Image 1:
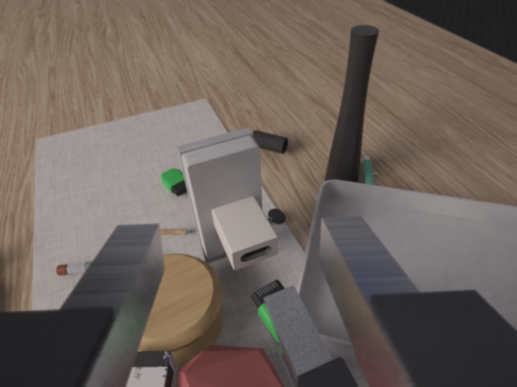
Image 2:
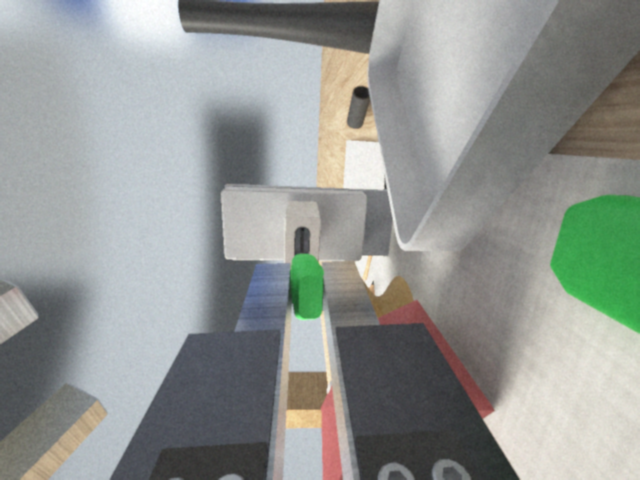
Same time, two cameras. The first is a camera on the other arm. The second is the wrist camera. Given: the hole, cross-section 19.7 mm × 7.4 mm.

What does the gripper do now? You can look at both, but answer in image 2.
Tilt the held component's rear end 5.2° left and 10.1° away from the camera, pivoting on its leading end. Shift the held component 4.7 mm toward the camera. Then slide it straight in.
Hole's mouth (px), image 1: (255, 253)
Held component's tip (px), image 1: (264, 288)
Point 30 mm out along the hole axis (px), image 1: (276, 293)
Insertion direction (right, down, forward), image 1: [-0.38, -0.63, 0.67]
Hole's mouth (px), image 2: (302, 245)
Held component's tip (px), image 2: (301, 273)
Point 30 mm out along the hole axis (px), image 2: (302, 268)
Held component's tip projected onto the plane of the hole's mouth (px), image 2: (301, 253)
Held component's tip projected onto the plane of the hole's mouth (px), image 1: (248, 256)
